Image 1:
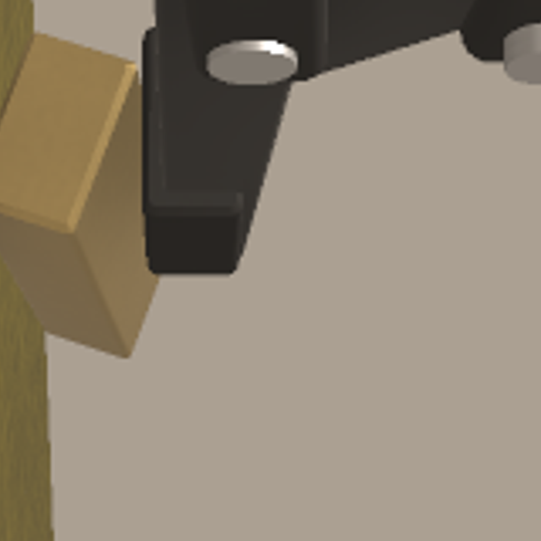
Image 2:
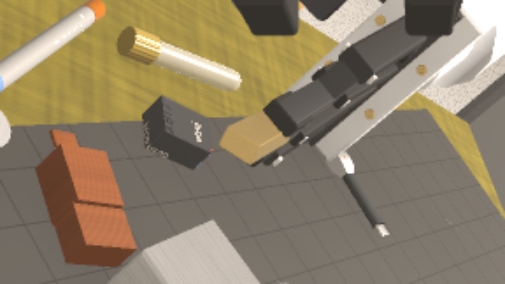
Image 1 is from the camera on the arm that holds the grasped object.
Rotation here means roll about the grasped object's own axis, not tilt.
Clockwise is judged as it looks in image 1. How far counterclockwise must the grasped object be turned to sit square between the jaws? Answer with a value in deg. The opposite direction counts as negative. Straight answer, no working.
20
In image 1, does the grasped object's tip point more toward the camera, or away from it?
Away
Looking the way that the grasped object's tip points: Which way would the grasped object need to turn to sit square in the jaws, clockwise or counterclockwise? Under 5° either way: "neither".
Counterclockwise
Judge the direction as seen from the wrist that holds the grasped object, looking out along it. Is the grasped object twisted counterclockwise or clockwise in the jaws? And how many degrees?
Clockwise, 20°
